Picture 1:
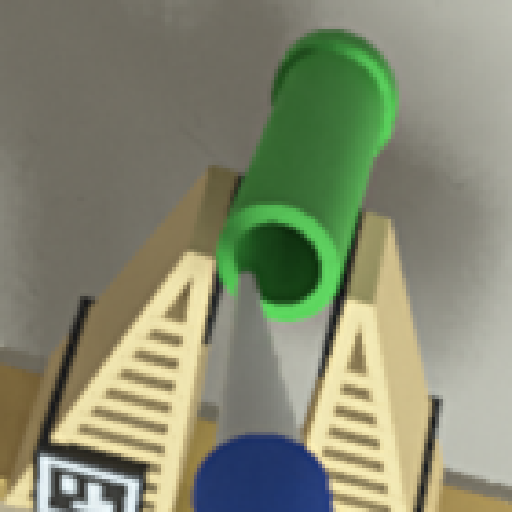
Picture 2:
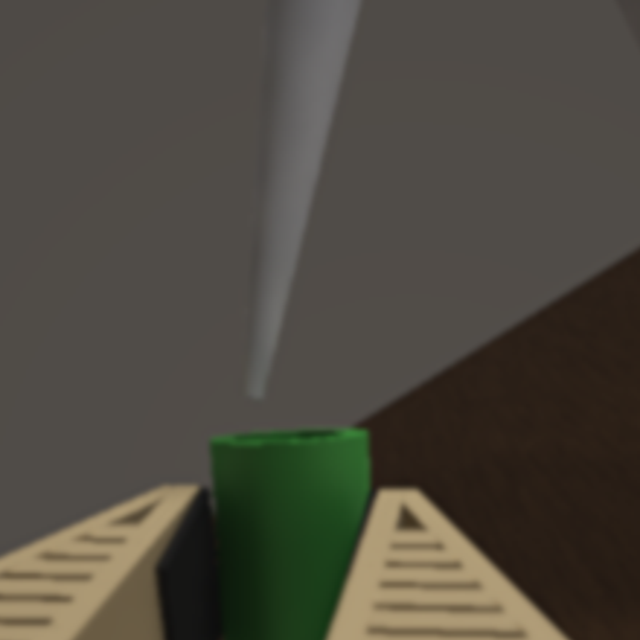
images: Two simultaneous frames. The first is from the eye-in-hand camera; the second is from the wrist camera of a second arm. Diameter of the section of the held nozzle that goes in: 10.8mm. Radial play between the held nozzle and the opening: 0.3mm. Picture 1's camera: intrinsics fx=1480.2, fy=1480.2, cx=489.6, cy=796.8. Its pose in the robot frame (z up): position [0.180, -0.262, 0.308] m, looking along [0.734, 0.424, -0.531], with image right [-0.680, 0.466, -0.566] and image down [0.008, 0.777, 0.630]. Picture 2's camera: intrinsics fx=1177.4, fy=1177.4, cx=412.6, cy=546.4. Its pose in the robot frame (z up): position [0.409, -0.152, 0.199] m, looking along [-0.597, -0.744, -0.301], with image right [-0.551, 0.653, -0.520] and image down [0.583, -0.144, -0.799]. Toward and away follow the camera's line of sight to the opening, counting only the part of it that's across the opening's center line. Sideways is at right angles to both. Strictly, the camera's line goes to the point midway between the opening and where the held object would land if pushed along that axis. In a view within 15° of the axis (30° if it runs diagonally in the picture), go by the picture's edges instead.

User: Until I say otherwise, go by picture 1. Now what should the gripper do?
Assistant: Tilt the held nozzle's rear end 10 deg left and 8 deg away from the camera, pivoting on its leading end. Shift the held nozzle 3.1 mm right and 1.6 mm towards the camera. Then slide it straight in.
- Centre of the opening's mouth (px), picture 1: (278, 264)
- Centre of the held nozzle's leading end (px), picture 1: (246, 280)
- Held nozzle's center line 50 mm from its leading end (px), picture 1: (262, 493)
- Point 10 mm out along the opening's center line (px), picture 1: (264, 303)
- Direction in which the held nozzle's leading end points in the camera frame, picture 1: [-0.15, -0.69, 0.71]
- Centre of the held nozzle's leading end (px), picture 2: (251, 398)
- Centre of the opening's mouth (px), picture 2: (288, 435)
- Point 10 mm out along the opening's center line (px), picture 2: (282, 335)
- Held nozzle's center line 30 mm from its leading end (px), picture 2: (298, 93)
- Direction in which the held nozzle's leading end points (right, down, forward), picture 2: [-0.16, 0.98, 0.08]
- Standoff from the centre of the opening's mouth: 4.0 mm
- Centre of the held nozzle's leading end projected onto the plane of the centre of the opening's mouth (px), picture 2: (254, 437)
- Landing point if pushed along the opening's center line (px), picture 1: (251, 265)
